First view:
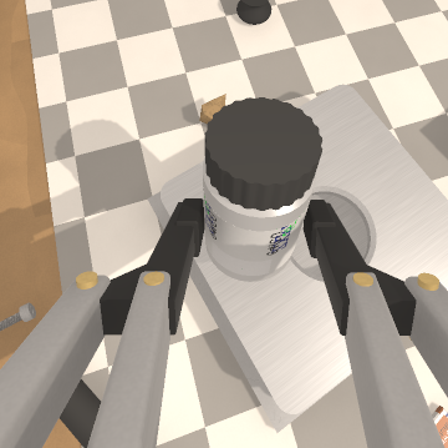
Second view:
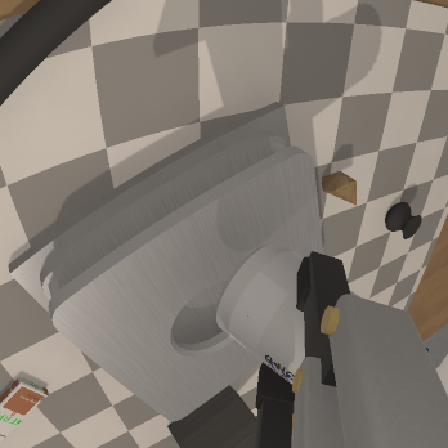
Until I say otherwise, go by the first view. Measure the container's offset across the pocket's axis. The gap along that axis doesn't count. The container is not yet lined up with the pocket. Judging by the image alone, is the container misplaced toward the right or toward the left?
Toward the left
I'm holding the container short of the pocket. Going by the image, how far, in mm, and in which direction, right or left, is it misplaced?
36.3 mm, left
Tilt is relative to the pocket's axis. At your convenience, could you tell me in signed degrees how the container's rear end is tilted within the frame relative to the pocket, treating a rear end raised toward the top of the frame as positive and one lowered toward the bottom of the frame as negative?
+18°
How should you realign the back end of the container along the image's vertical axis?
Tilt it down
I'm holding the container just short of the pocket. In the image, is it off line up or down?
down
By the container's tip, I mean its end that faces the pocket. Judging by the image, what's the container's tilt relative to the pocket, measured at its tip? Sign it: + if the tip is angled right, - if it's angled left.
-2°
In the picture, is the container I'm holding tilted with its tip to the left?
Yes
